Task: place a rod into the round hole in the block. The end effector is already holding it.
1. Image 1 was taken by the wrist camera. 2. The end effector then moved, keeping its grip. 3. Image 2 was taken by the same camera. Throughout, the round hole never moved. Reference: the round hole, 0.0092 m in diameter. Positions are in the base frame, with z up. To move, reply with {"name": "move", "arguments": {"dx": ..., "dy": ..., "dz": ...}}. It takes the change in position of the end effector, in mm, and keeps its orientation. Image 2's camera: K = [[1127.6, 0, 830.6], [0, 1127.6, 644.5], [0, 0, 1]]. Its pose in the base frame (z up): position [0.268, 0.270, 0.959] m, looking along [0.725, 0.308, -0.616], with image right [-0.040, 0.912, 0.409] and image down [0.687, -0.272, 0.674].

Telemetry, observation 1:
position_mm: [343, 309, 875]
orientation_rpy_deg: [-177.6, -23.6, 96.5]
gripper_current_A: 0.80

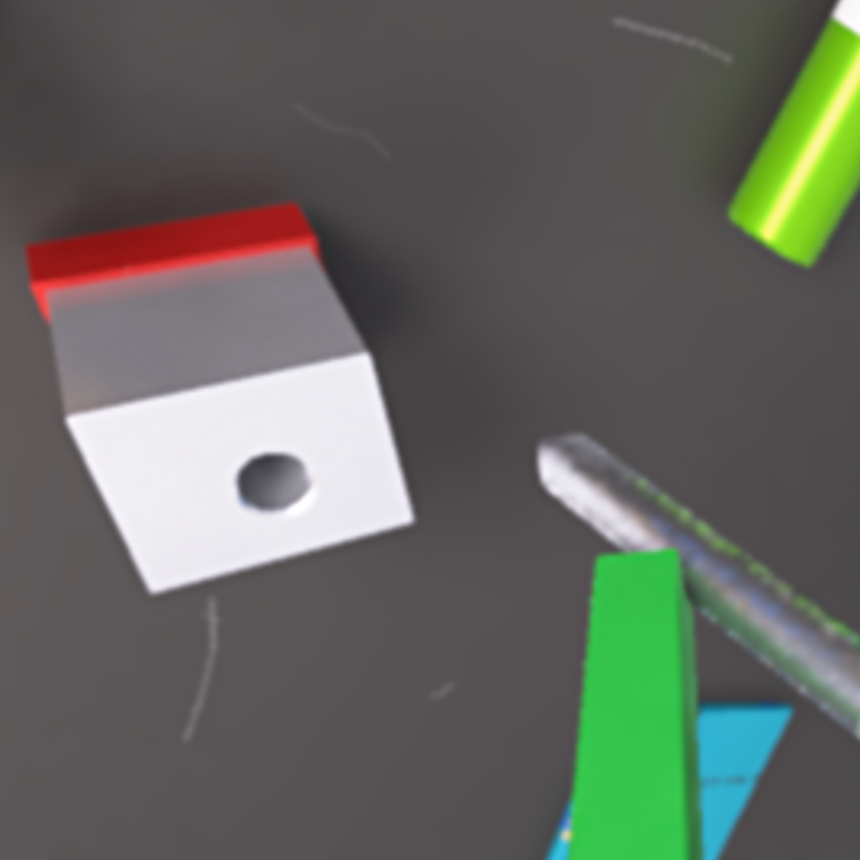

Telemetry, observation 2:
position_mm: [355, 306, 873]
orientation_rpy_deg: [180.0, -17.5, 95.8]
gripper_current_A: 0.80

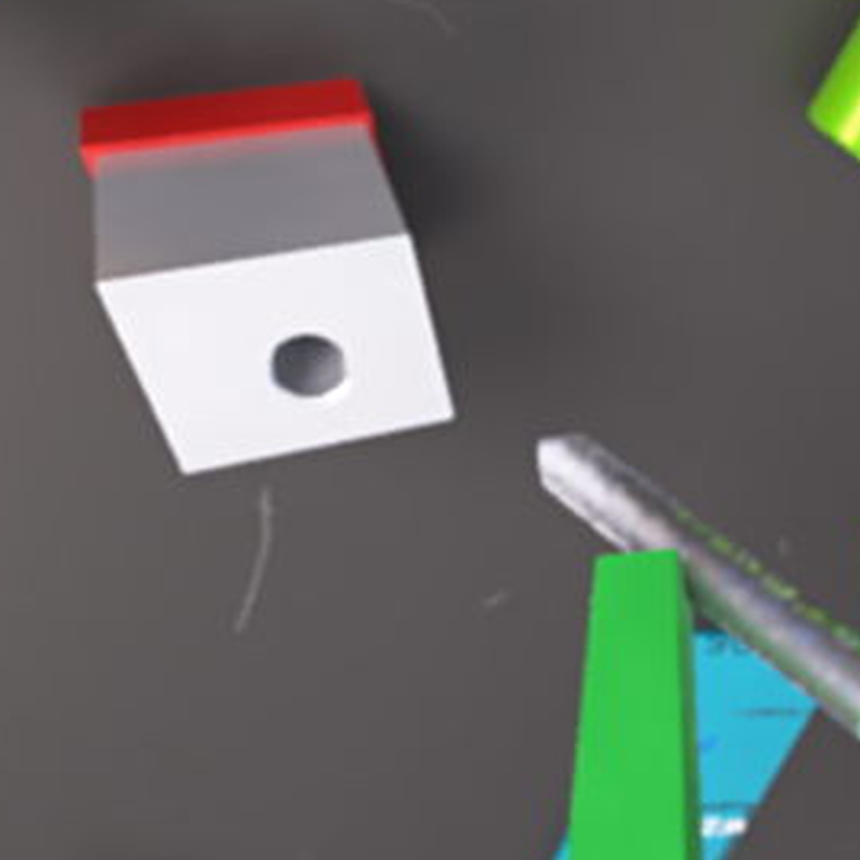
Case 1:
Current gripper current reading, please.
0.80 A
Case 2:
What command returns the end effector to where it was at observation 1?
{"name": "move", "arguments": {"dx": -12, "dy": 3, "dz": 2}}
